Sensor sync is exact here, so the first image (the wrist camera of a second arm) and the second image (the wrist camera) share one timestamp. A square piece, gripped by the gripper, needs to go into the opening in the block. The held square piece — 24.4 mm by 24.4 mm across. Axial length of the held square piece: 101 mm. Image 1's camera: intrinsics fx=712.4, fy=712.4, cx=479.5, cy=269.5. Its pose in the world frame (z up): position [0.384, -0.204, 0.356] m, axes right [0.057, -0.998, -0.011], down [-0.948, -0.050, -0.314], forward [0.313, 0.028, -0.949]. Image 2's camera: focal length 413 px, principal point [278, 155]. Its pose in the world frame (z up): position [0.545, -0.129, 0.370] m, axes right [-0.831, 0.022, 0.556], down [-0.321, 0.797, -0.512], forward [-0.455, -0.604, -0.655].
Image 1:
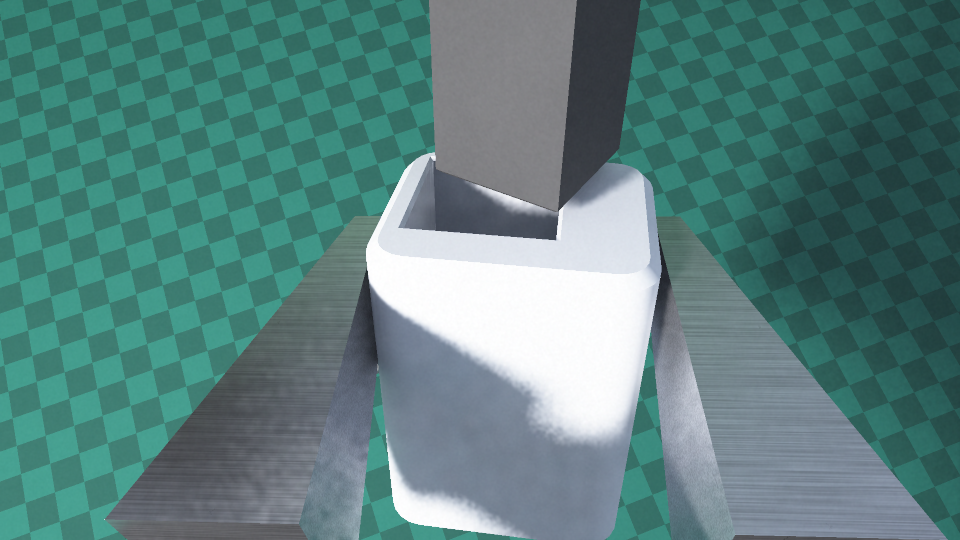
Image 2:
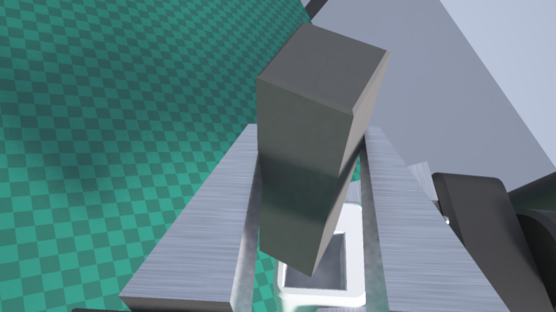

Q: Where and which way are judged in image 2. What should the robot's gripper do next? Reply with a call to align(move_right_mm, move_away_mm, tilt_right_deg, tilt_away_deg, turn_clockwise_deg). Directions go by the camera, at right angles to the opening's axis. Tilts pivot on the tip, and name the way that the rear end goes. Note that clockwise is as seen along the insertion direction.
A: align(7.6, -6.4, -4, -1, -24)

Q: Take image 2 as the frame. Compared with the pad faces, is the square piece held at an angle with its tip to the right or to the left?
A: Left

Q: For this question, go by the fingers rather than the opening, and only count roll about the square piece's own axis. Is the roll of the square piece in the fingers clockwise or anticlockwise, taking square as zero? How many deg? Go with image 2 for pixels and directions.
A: Clockwise, 24°
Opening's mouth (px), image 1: [489, 194]
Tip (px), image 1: [529, 163]
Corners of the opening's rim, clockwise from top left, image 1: [433, 157], [563, 166], [556, 238], [403, 226]
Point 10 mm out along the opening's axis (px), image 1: [489, 142]
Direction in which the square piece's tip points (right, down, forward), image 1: [0.00, 0.77, 0.64]
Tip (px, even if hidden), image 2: [297, 241]
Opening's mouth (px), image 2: [315, 258]
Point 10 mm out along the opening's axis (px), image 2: [315, 249]
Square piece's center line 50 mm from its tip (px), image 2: [307, 178]
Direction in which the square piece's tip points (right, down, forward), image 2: [-0.03, 0.59, 0.81]
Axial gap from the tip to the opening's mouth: 2.8 mm
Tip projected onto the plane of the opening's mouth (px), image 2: [297, 243]
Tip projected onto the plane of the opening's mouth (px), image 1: [528, 176]
